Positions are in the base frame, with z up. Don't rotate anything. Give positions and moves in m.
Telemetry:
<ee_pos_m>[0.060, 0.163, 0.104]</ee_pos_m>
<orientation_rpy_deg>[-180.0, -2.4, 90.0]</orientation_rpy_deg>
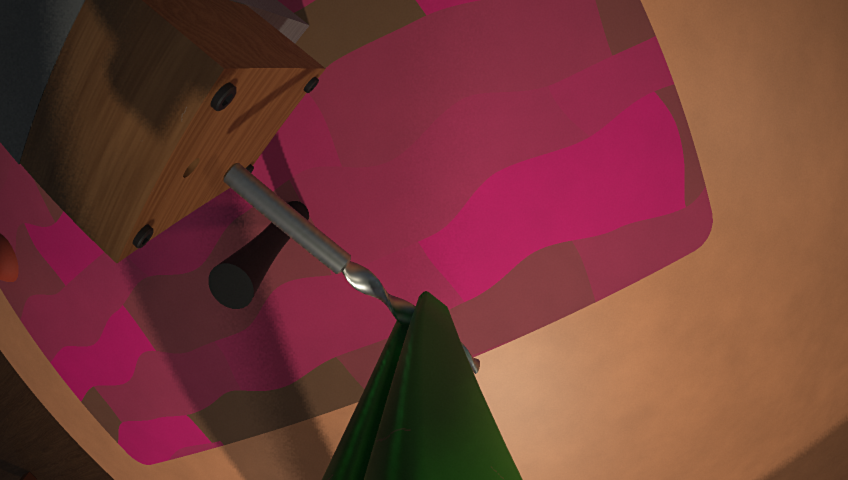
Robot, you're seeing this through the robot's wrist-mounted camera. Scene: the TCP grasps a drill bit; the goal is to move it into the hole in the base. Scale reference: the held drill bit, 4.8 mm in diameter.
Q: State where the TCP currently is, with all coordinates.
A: [0.060, 0.163, 0.104]

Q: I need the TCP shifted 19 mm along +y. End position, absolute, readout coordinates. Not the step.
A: [0.060, 0.182, 0.104]

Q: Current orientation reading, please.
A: [-180.0, -2.4, 90.0]
